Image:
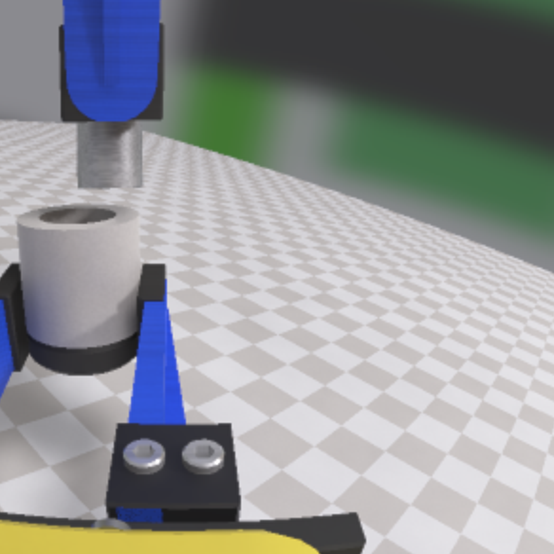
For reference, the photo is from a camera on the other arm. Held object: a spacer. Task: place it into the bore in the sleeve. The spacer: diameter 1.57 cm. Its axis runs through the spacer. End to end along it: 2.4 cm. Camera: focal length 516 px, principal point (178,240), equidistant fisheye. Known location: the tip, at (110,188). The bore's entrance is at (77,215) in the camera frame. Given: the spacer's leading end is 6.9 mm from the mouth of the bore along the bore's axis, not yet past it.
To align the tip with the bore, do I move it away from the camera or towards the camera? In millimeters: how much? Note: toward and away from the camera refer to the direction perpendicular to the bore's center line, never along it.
Can't tell exactly from this view: somewhere between 2.0 mm towards and 8.0 mm away. A closer look or another angle would help.
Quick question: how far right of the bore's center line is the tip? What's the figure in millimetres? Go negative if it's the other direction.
8.2
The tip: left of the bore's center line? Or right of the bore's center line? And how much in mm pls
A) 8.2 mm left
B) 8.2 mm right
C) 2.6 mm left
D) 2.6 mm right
B
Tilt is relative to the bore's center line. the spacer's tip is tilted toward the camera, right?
yes
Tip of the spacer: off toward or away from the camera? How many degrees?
Toward, 9°
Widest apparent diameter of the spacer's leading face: 65 px
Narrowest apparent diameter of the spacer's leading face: 1 px
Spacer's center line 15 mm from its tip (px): (109,125)
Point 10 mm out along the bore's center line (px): (76,175)
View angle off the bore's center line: 78°
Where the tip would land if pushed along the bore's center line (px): (111,216)
